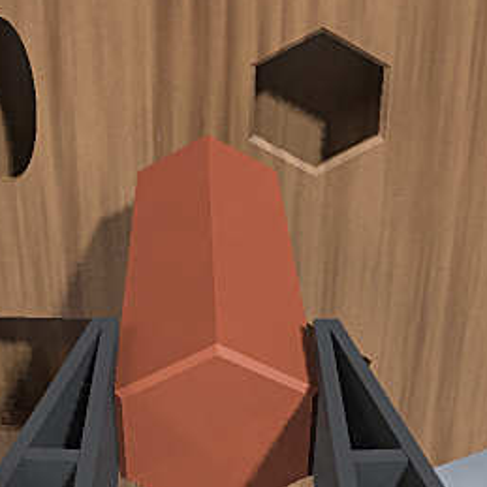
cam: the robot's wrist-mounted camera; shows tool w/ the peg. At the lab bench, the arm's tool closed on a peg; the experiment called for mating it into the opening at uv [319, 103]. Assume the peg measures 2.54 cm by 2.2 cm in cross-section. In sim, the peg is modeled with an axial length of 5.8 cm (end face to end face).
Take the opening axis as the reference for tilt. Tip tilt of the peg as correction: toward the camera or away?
As correction, the tip should be tilted 1.6° toward the camera.
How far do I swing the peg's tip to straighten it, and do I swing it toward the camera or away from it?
1.6°, toward the camera
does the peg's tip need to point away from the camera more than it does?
no
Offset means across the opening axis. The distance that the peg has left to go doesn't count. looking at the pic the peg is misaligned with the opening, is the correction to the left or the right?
to the right
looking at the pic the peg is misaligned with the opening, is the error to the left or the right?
to the left
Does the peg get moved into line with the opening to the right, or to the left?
right
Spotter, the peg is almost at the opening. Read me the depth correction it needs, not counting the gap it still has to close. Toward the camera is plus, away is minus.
+8 mm
